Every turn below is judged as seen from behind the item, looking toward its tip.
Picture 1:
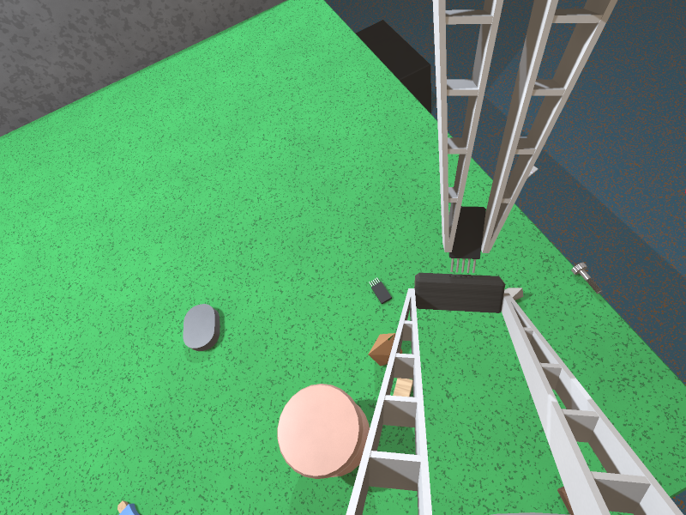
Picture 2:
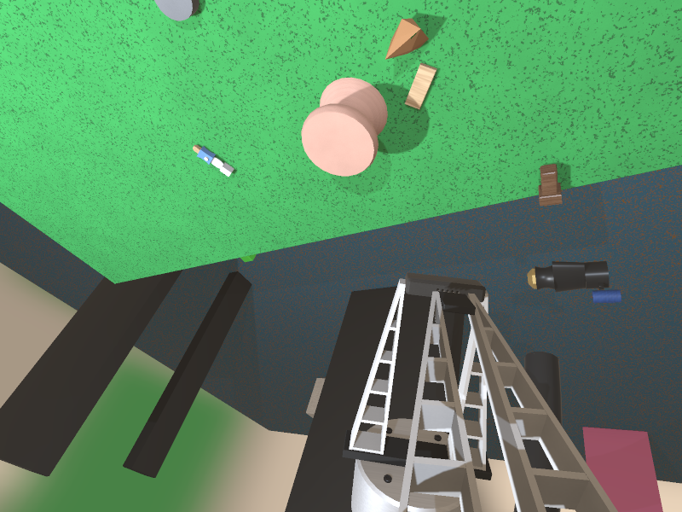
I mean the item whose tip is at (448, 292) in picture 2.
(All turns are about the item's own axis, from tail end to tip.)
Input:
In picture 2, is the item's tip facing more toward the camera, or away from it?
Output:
away
